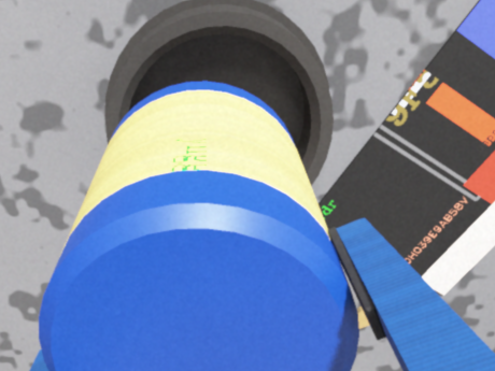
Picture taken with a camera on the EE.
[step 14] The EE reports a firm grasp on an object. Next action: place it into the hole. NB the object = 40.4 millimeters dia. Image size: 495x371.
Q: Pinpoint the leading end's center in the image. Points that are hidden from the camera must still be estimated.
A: (200, 177)

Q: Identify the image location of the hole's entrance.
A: (218, 135)

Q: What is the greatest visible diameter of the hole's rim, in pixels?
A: 188

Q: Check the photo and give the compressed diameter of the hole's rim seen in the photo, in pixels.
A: 180

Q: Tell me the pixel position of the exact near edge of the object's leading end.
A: (191, 90)

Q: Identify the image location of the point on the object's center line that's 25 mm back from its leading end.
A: (199, 234)

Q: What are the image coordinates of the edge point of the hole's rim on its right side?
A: (312, 125)

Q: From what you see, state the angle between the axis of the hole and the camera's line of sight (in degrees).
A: 18

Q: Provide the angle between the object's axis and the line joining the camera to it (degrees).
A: 23

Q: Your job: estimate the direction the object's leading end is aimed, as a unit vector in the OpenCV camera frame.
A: [0.04, -0.54, 0.84]

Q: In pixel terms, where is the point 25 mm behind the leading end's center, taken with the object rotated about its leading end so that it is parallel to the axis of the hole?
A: (202, 232)

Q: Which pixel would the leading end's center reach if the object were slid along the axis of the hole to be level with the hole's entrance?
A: (198, 137)

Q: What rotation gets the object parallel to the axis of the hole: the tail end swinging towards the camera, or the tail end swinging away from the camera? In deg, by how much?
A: 0°

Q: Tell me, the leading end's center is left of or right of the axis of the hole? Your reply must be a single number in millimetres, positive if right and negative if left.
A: -5.0

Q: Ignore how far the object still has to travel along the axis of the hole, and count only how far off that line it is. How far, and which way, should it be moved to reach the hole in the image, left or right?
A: 5.0 mm right
